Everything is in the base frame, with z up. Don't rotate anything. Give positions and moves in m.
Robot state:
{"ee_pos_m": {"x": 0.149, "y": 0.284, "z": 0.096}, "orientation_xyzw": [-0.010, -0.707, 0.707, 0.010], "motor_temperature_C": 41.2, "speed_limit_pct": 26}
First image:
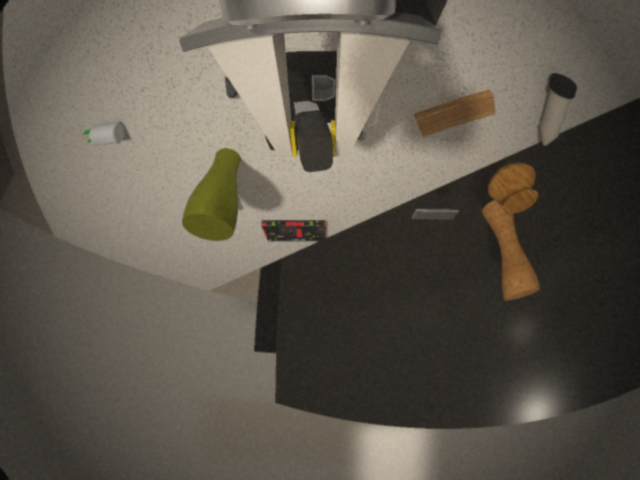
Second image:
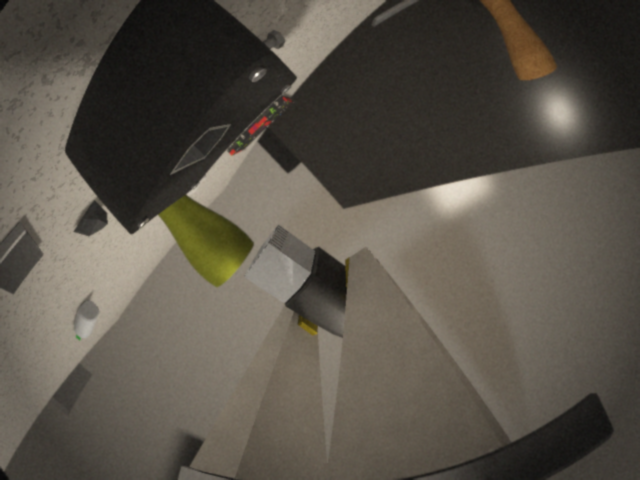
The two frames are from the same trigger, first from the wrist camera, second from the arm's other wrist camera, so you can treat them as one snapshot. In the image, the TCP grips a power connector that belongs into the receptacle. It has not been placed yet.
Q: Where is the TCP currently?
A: {"x": 0.149, "y": 0.284, "z": 0.096}
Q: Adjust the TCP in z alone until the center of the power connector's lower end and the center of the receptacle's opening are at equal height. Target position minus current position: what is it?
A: {"x": 0.000, "y": 0.000, "z": -0.033}
